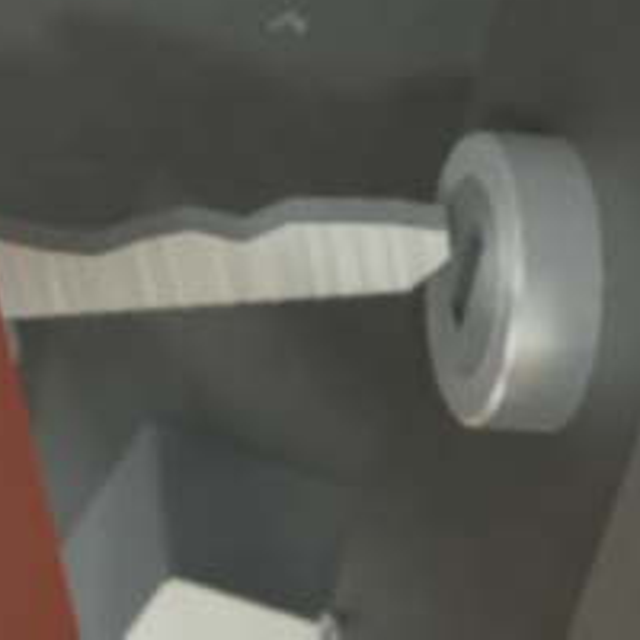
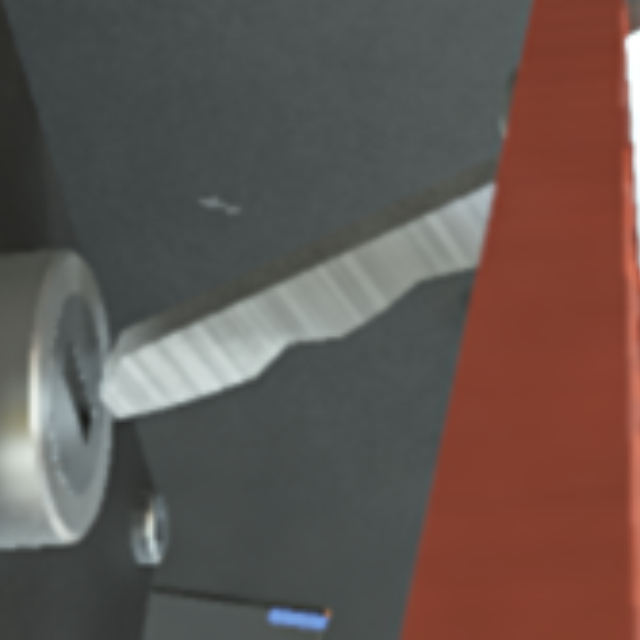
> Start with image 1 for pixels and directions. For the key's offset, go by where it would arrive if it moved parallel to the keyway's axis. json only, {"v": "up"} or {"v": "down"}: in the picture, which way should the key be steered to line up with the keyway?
{"v": "down"}
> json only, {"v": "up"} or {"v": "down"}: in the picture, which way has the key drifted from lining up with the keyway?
{"v": "up"}
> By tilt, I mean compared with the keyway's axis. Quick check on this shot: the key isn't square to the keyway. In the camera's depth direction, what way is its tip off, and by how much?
Toward the camera, 19°
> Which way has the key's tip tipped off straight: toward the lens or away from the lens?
Toward the lens, by 19°.
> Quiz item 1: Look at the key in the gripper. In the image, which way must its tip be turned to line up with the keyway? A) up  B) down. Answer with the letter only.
B
